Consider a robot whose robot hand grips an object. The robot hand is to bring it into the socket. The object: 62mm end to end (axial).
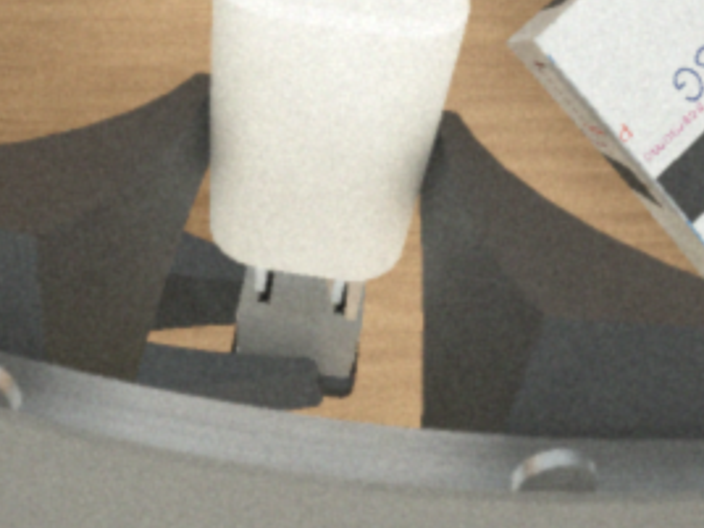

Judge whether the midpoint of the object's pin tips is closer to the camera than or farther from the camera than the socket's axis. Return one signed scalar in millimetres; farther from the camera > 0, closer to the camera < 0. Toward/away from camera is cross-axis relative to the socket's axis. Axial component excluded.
1.6
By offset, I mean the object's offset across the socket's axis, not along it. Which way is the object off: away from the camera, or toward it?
away
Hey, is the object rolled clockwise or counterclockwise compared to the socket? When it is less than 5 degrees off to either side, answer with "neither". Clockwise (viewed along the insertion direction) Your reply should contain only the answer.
neither
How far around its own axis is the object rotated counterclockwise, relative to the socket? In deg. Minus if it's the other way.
0
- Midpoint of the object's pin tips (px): (299, 283)
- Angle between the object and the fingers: 73 degrees
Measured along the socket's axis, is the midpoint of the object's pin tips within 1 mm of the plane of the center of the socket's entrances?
Yes
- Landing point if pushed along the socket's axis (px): (299, 283)
